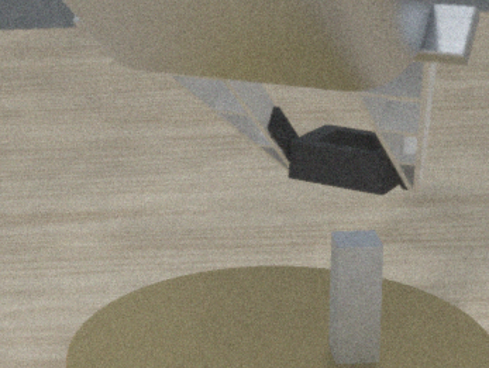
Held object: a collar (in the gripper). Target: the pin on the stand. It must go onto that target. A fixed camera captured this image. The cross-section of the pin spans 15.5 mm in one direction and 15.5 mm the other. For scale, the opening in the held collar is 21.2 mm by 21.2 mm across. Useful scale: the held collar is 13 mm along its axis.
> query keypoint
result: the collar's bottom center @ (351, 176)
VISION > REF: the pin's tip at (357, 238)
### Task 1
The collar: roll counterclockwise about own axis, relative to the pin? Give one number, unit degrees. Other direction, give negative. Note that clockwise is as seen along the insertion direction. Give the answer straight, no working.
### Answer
-30
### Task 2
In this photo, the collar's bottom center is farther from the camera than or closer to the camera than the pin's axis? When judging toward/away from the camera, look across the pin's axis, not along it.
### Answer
closer
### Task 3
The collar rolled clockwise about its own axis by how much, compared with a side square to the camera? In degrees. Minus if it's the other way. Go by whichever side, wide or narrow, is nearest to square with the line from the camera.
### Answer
+18
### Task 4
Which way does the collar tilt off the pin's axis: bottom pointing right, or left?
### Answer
left
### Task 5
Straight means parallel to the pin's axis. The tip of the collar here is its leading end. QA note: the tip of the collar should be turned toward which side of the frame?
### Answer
Right
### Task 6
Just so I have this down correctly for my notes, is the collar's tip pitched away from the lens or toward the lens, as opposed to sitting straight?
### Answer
Toward
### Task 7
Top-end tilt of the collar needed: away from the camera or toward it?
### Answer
The top end needs tilting 5° toward the camera.
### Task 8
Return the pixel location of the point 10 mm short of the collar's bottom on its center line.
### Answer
(354, 147)
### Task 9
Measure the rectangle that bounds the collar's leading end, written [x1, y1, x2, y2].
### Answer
[286, 158, 415, 196]
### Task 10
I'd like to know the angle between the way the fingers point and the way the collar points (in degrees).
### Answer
55
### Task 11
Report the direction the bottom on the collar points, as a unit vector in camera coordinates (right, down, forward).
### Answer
[-0.06, 0.95, 0.31]
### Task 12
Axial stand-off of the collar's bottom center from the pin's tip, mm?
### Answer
24.3 mm
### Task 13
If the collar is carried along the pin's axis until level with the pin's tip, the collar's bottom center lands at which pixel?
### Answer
(349, 243)
